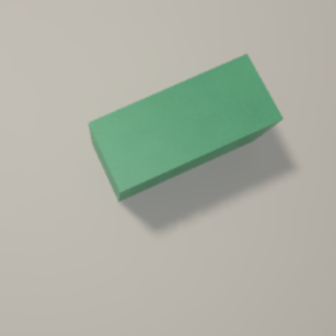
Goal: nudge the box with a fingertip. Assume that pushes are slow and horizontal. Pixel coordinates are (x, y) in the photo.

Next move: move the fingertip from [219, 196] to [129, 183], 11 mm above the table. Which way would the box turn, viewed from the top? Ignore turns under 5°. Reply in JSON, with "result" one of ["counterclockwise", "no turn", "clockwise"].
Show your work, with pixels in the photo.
In the photo, it goes mostly left.
The center of mass is at [178, 132]. Projected to the push's height, it's at [175, 137].
The push's line passes below the center of mass.
Pushing left, below the center of mass, turns it clockwise.
Answer: {"result": "clockwise"}
